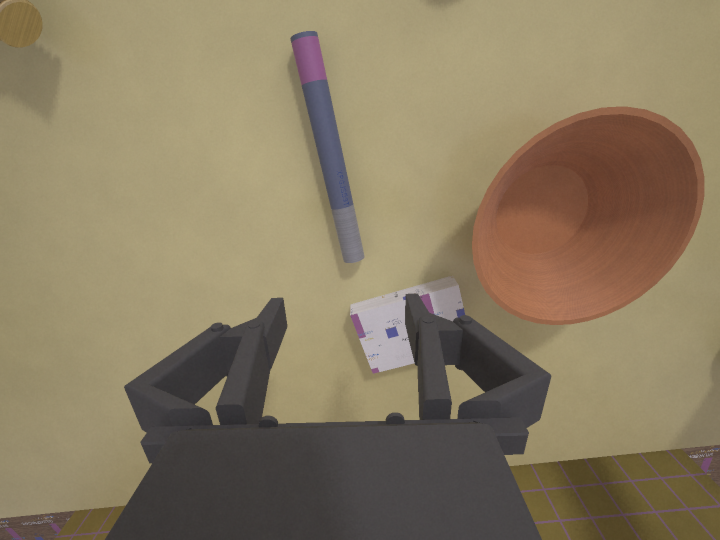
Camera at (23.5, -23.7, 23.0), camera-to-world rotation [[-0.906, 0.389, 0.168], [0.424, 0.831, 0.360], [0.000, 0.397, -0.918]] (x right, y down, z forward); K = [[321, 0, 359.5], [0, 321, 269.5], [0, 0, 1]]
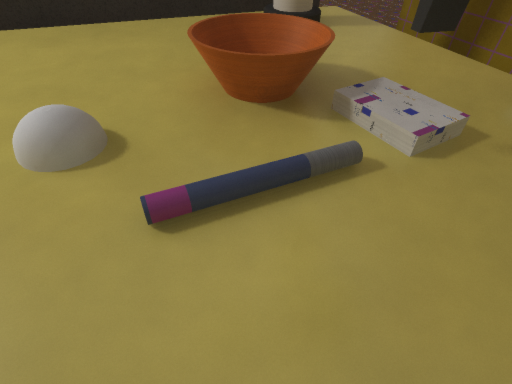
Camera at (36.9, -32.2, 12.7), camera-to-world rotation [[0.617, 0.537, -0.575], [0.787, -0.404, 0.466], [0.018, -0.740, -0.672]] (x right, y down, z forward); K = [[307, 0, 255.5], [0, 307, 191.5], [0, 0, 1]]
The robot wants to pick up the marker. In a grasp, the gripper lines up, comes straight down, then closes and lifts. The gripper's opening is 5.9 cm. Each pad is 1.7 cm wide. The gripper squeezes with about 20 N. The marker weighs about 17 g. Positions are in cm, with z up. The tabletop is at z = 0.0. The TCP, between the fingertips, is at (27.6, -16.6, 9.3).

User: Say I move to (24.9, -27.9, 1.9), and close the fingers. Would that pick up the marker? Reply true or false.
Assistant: false

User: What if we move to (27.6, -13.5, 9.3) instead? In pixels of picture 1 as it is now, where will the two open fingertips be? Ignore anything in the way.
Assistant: (315, 358) and (427, 355)

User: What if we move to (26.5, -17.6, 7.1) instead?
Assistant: (302, 270) and (411, 267)
